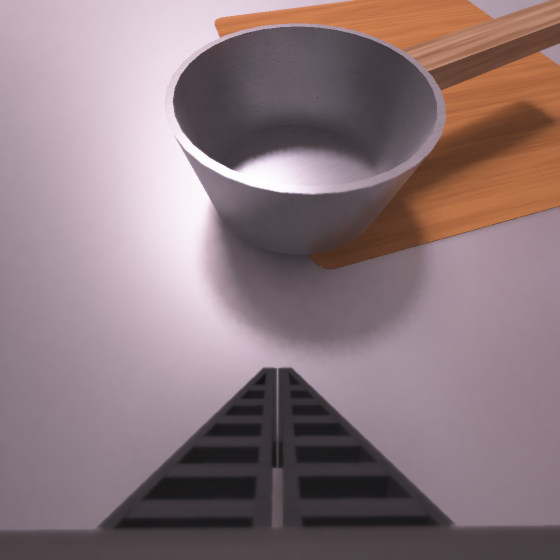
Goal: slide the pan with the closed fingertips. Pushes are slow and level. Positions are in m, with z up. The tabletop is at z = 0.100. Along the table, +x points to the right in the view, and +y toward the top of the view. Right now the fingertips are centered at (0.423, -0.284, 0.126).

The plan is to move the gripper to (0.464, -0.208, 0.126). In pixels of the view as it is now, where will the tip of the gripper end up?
(365, 203)

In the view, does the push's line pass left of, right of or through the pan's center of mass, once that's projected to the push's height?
Right of it

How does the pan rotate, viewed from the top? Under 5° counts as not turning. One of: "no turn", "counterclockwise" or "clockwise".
counterclockwise
